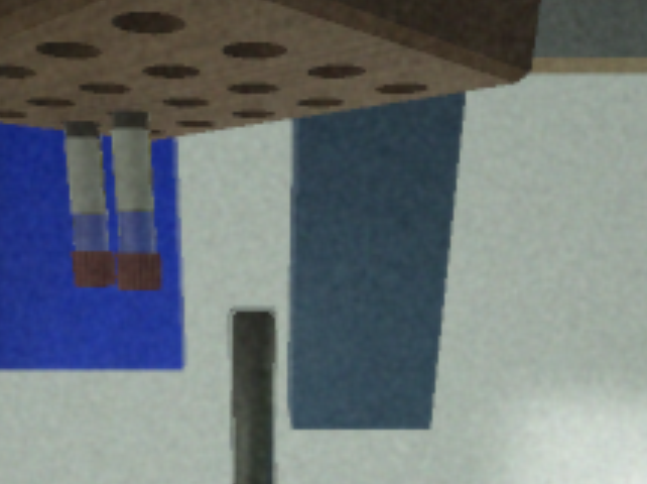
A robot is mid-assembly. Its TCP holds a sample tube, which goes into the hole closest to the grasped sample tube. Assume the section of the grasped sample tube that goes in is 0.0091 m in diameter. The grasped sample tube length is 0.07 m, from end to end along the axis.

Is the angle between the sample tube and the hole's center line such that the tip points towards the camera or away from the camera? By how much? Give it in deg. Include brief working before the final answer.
If it were straight, the sample tube would be seen about 95° from end-on
It's seen about 95° from end-on
Its rear end leans 95 - 95 = 0°
Final answer: 0°
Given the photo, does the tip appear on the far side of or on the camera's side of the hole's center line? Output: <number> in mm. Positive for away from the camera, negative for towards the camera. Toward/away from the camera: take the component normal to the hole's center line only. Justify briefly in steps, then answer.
Tip at (253, 308), hole at (254, 50)
Gap along the axis ≈ 38.6 mm
Pushed straight in, it lands at (253, 50)
Its miss has a component of 0.1 px towards the camera
Scale that way ≈ 1.63 px/mm
Offset = 0.1 / 1.63 = 0.1 mm
Final answer: -0.1
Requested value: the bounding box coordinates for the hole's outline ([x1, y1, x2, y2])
[221, 41, 287, 58]
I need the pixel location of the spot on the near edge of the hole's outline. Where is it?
(254, 41)
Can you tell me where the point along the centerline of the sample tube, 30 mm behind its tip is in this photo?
(253, 467)
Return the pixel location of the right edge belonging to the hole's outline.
(287, 50)
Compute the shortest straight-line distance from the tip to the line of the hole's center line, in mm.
0.1 mm
